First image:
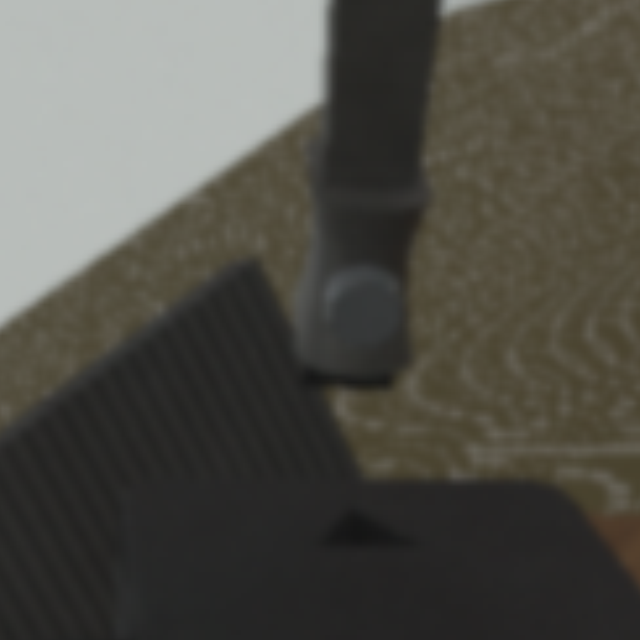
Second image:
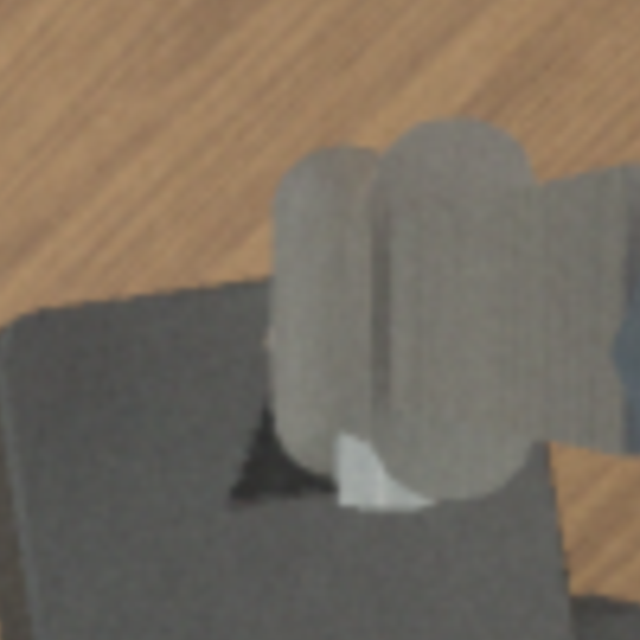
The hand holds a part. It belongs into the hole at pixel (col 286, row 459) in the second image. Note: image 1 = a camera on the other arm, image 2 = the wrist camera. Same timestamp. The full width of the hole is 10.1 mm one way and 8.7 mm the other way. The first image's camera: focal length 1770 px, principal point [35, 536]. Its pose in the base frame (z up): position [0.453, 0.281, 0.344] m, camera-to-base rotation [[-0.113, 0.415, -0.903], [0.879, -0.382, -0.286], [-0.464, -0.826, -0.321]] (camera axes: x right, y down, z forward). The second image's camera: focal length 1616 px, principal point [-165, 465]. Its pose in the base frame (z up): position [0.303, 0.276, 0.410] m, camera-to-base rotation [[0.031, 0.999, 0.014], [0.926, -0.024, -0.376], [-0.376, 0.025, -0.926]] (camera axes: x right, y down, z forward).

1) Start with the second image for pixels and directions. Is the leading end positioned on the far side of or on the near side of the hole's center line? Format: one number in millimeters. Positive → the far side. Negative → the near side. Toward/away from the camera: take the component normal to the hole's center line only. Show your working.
The second image: leading end at [314, 312], hole at [286, 459]
The first image: leading end at [346, 379], hole at [364, 532]
Let g be the gap along the axis, d the offset away from the second image's camera, and s the offset downward in the second image
s ≈ -10.4 mm
In the second image it looks 2.7 mm out along the axis: 0.36 g + 0.93 d + 0.1 s = 2.7
In the first image it looks 14.3 mm out along the axis: 0.93 g + 0.09 d - 0.37 s = 14.3
Solving: g = 11.3 mm, d = -0.3 mm
Answer: -0.3

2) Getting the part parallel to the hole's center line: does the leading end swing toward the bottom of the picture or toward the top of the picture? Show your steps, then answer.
Leading end at [314, 312]
30 mm back along its center line: [544, 309]
If it were straight, that would be at [536, 245]
The difference has a component of 64.3 px toward the bottom of the picture
At about 18.95 px/mm, that's 64.3 / 18.95 = 3.4 mm
Its back end leans asin(3.4 / 30) = 7° that way, so its leading end points toward the top of the picture
Answer: down

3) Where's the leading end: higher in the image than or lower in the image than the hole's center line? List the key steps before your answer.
Leading end at [314, 312], hole at [286, 459]
Gap along the axis ≈ 11.3 mm
Pushed straight in, it lands at [257, 329]
Its miss has a component of 132.6 px toward the top of the picture
Scale that way ≈ 12.79 px/mm
Offset = 132.6 / 12.79 = 10.4 mm
Answer: higher
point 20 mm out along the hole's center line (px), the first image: [381, 319]
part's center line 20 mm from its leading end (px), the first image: [365, 172]
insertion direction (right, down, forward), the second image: [-0.10, 0.02, 1.00]
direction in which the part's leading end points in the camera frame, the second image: [-0.11, -0.09, 0.99]
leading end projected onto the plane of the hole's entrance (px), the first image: [338, 491]

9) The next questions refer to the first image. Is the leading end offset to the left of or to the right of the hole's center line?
left

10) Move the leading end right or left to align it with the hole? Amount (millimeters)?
right, 2.7 mm

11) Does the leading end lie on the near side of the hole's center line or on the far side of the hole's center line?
far side
